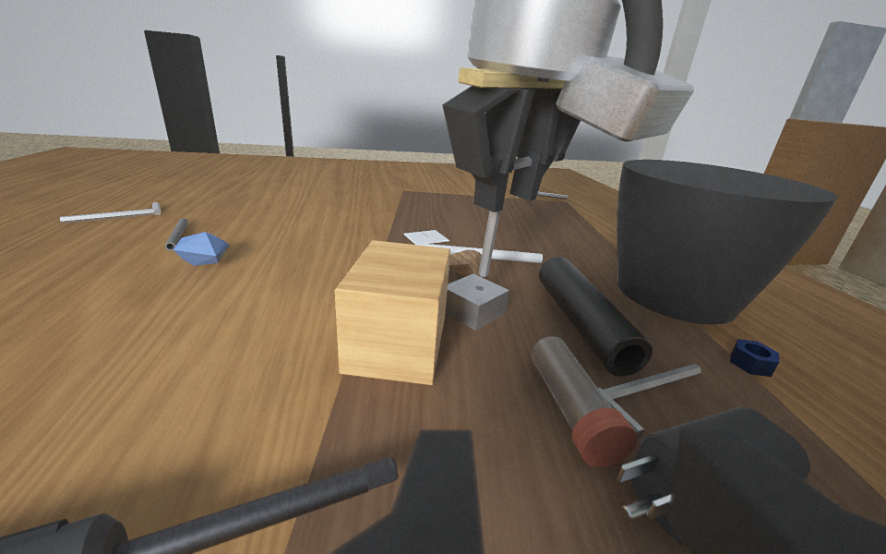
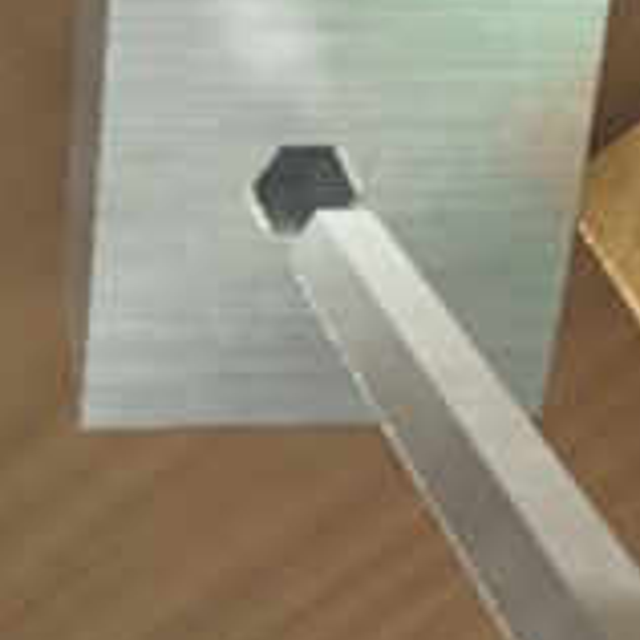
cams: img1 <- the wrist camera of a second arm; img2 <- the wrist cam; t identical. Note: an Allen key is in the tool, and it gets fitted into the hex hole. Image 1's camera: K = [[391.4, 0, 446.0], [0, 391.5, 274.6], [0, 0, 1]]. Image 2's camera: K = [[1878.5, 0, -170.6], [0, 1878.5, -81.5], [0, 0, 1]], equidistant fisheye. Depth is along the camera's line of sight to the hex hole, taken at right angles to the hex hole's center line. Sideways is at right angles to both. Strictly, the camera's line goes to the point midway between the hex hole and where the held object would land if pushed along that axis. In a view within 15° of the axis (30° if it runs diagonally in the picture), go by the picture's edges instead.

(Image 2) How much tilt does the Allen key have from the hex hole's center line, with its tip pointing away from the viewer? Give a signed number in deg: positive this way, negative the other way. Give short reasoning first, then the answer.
Tip at (338, 252)
30 mm back along its center line: (519, 526)
If it were straight, that would be at (485, 580)
The difference has a component of 31.8 px toward the viewer
At about 18.32 px/mm, that's 31.8 / 18.32 = 1.7 mm
Its back end leans asin(1.7 / 30) = 3° that way, so its tip points away from the viewer
Final answer: 3
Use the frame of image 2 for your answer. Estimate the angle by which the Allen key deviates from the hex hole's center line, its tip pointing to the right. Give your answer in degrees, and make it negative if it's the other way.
-4
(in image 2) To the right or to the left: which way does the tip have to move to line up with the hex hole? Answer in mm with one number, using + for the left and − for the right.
0.3
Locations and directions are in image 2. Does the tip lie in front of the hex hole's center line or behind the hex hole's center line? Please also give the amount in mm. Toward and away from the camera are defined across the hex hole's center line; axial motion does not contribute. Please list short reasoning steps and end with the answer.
Image 2: tip at (338, 252), hex hole at (303, 193)
Image 1: tip at (483, 274), hex hole at (480, 288)
Let g be the gap along the axis, d the offset away from image 2's camera, and s the offset to the right in image 2
s ≈ 0.3 mm
In image 2 it looks 3.8 mm out along the axis: 0.47 g + 0.88 d = 3.8
In image 1 it looks 8.2 mm out along the axis: 0.89 g + 0.06 d - 0.45 s = 8.2
Solving: g = 9.4 mm, d = -0.7 mm
Final answer: 0.7 mm in front
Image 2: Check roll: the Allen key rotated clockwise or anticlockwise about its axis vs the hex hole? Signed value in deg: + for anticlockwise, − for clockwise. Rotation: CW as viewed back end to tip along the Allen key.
0
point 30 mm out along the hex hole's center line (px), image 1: (486, 243)
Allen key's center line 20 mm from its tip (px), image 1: (488, 245)
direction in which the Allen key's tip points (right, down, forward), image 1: [-0.11, 0.85, 0.51]
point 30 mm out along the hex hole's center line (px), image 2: (428, 471)
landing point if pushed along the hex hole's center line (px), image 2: (304, 180)
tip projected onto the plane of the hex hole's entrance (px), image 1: (481, 288)
